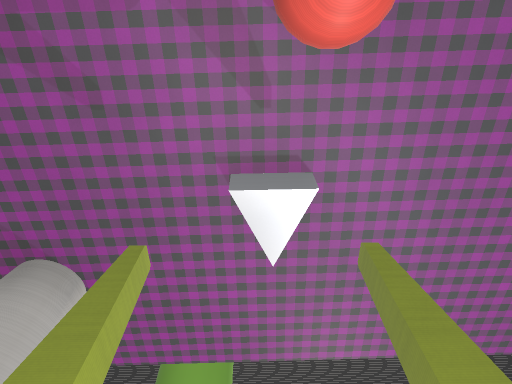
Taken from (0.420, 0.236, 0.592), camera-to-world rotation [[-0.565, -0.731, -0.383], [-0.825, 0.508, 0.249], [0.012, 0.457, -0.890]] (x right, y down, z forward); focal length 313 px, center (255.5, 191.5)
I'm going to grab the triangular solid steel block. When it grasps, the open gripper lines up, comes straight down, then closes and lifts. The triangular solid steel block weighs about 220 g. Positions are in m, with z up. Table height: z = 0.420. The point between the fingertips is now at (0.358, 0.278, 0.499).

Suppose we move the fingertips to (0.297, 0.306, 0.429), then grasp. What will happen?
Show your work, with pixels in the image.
Open fingertips: (211, 267) and (329, 266)
Their height above the table: 0.009 m
Way in: clear.
Between the pads: nothing. They close 0.006 m to the side of it.
Answer: The fingers miss it, and close on air.

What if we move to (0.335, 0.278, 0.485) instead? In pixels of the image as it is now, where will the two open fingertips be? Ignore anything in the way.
(194, 269) and (372, 266)

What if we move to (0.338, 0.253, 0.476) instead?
(235, 226) and (412, 224)

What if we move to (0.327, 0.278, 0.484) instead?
(206, 278) and (379, 276)

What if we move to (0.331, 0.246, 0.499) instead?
(259, 263) and (465, 260)

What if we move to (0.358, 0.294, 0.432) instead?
(161, 194) and (298, 192)

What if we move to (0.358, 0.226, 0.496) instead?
(262, 181) and (493, 178)

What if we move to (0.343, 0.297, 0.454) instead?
(166, 237) and (313, 235)
